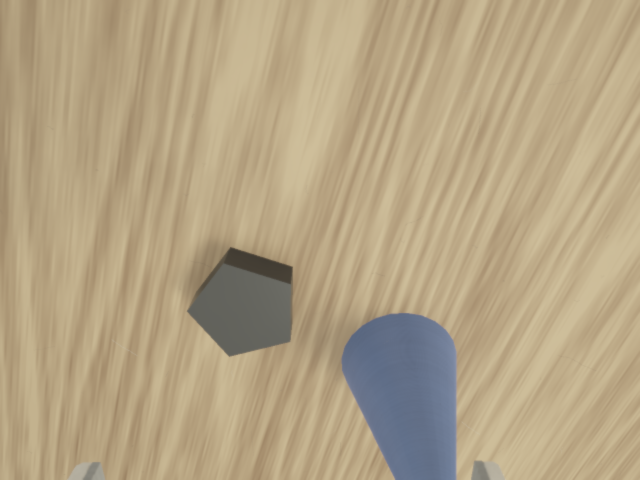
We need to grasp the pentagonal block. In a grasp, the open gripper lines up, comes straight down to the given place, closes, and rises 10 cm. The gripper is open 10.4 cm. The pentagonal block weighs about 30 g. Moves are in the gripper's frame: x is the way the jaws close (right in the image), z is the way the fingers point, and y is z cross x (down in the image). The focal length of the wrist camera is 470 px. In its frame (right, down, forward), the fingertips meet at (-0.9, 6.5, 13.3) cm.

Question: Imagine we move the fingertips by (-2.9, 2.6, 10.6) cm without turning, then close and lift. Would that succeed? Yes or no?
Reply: Yes

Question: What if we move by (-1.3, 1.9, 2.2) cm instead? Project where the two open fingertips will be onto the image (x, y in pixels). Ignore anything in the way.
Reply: (104, 455) and (407, 454)

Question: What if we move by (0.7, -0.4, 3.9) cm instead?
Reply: (166, 369) and (459, 368)

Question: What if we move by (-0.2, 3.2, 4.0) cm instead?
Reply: (156, 442) and (424, 441)
